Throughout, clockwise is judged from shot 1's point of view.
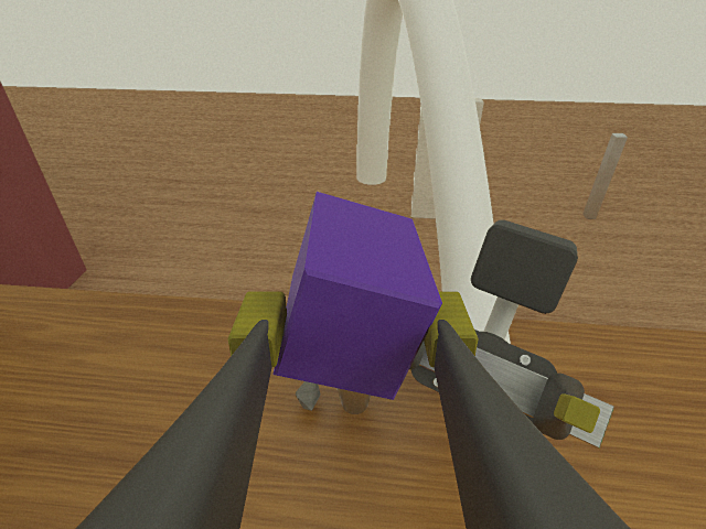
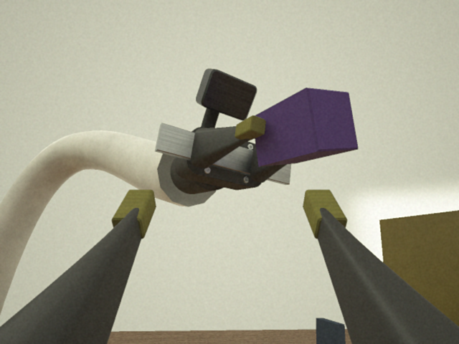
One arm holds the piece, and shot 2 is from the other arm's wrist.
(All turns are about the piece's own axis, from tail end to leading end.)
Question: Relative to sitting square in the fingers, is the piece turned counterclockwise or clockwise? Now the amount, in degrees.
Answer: clockwise, 17°

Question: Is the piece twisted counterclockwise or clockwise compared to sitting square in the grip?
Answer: clockwise

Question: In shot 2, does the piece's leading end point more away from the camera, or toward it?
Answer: toward
